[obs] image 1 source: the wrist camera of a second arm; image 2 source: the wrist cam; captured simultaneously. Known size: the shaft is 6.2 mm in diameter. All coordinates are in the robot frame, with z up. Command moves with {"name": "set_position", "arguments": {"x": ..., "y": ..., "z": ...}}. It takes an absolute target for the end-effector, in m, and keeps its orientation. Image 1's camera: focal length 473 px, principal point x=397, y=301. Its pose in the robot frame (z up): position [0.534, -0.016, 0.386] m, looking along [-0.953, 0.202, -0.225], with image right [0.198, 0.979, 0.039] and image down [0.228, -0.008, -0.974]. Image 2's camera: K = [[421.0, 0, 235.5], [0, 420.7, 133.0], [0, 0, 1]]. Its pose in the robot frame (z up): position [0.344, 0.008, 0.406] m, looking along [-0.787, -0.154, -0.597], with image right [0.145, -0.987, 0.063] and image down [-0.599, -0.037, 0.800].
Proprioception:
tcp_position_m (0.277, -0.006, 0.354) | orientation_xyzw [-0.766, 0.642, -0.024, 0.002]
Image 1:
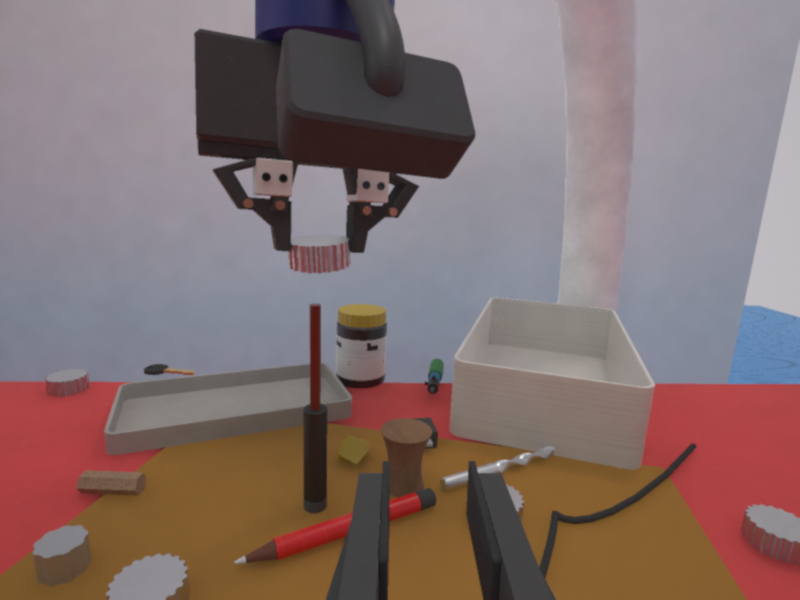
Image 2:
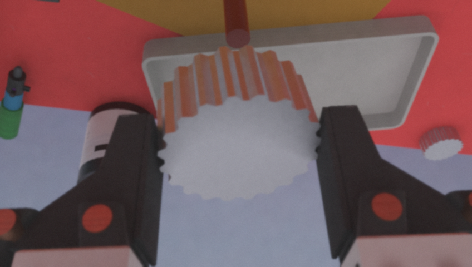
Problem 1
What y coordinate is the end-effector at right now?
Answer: -0.006
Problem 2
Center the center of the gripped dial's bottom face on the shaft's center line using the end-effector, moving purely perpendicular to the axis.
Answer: {"name": "set_position", "arguments": {"x": 0.278, "y": -0.009, "z": 0.354}}
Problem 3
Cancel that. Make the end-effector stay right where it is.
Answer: {"name": "set_position", "arguments": {"x": 0.277, "y": -0.006, "z": 0.354}}
